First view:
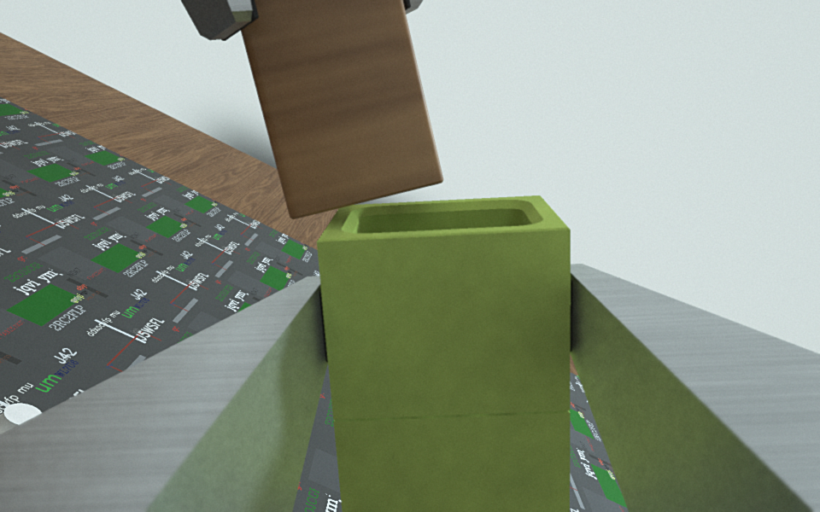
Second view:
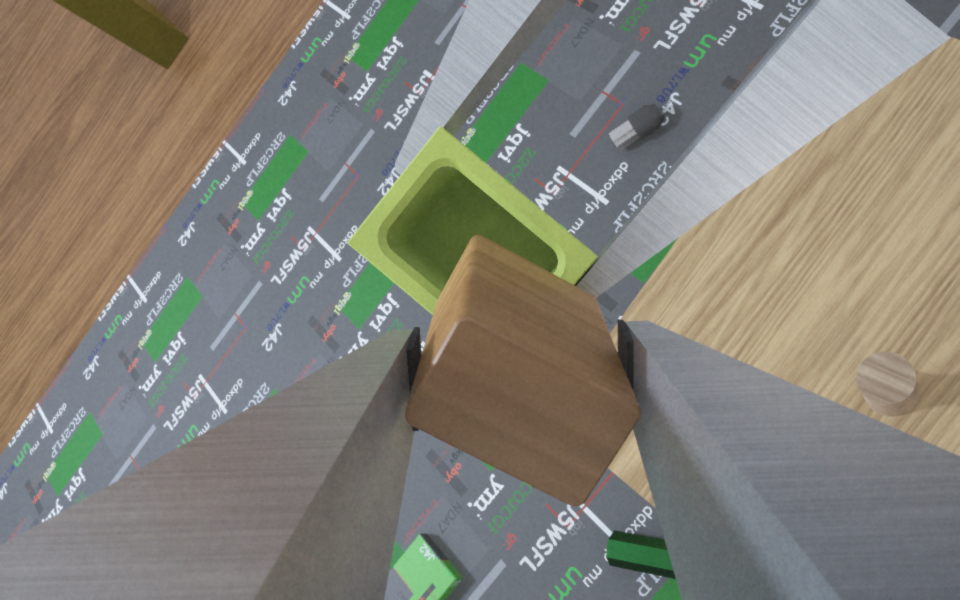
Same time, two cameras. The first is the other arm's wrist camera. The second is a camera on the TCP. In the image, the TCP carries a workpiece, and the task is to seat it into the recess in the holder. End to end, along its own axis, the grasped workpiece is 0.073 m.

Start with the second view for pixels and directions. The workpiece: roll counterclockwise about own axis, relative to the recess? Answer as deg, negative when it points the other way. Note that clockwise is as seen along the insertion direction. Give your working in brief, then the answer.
Across its tip, its midline runs from [455, 270] to [575, 333]
Matched to the recess, that would run from [462, 260] to [568, 343]
So it's rolled about 10° counterclockwise
Final answer: +10

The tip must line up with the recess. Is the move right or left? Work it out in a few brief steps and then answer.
Tip at [516, 302], recess at [470, 249]
Gap along the axis ≈ 4.3 mm
Pushed straight in, it lands at [517, 301]
Its miss has a component of 46.5 px right
Scale that way ≈ 3.71 px/mm
Offset = 46.5 / 3.71 = 12.5 mm
Final answer: left

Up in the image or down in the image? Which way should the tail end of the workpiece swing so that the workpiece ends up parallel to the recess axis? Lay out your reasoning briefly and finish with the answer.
Tip at [516, 302]
50 mm back along its center line: [519, 369]
If it were straight, that would be at [502, 322]
The difference has a component of 47.7 px down in the image
At about 4.88 px/mm, that's 47.7 / 4.88 = 9.8 mm
Its tail end leans asin(9.8 / 50) = 11° that way, so its tip points up in the image
Final answer: up

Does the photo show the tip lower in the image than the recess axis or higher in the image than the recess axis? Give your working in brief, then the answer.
Tip at [516, 302], recess at [470, 249]
Gap along the axis ≈ 4.3 mm
Pushed straight in, it lands at [517, 301]
Its miss has a component of 51.2 px down in the image
Scale that way ≈ 3.72 px/mm
Offset = 51.2 / 3.72 = 13.8 mm
Final answer: lower

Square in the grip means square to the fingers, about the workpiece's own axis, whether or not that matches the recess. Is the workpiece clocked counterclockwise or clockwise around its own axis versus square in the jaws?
clockwise

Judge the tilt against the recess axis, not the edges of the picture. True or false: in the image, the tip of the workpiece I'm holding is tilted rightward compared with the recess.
False

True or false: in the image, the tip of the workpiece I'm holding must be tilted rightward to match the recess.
True
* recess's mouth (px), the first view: [441, 215]
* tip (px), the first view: [365, 199]
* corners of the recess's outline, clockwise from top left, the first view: [360, 208], [521, 200], [537, 223], [347, 232]
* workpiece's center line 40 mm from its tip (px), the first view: [325, 36]
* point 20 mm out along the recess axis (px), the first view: [437, 132]
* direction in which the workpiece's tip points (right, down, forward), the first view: [0.23, 0.96, 0.14]
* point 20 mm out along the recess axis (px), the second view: [461, 251]
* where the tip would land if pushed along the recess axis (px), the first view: [366, 216]
